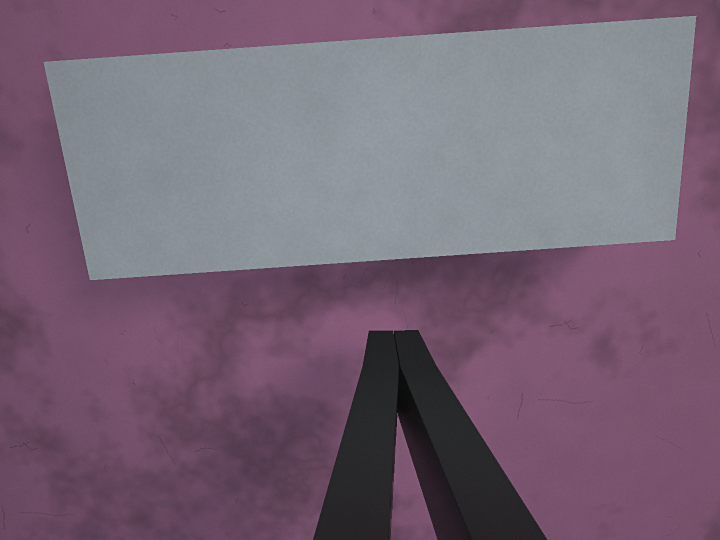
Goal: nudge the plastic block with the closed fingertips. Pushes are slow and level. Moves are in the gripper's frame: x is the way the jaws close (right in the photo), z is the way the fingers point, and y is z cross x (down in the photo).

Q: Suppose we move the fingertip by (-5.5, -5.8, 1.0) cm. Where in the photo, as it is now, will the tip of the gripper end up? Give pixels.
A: (169, 130)

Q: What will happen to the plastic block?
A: It slides, and turns clockwise by about 25° (seen from above).
